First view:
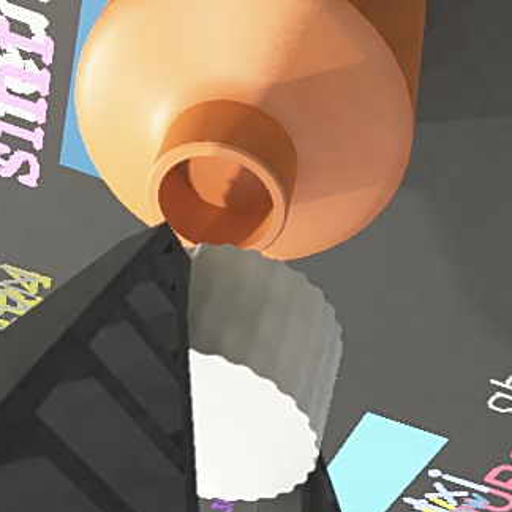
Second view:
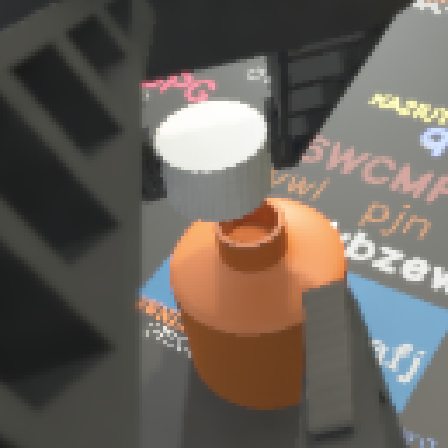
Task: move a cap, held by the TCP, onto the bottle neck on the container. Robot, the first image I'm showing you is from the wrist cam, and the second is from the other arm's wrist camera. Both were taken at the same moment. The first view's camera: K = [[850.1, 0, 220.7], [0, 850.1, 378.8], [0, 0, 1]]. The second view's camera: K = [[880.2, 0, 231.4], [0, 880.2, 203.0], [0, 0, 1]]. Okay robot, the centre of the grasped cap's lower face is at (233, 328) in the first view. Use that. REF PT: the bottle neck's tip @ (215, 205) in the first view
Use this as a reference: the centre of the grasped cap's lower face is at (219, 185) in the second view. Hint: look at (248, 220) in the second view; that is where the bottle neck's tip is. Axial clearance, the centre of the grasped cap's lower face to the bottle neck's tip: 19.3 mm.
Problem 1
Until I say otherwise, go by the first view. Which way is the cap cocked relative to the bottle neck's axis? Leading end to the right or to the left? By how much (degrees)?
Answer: Right, 3°
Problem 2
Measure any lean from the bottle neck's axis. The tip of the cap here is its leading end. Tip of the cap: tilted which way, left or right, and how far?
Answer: 3° to the right
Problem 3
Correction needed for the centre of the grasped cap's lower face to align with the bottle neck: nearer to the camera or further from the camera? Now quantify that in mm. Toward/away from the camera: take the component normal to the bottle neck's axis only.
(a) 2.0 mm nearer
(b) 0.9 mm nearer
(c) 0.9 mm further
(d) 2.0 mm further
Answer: a
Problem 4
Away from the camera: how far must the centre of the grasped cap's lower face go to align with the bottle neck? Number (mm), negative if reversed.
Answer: -2.0
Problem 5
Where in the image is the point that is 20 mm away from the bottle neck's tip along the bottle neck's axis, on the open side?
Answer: (183, 306)
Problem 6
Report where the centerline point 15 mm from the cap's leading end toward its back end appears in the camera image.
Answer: (202, 419)
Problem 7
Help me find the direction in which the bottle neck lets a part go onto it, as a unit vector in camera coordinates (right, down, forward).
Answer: [0.20, -0.75, 0.63]
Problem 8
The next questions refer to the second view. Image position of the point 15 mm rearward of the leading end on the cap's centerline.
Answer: (211, 140)
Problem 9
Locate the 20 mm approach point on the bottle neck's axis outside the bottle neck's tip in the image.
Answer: (239, 168)
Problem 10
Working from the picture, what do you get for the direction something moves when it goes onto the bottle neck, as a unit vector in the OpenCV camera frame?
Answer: [0.14, 0.69, 0.71]
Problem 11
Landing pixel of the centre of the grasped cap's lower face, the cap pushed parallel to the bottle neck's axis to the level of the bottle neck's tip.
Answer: (230, 235)
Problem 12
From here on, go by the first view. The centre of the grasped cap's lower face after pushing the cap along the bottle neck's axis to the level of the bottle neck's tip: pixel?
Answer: (259, 230)
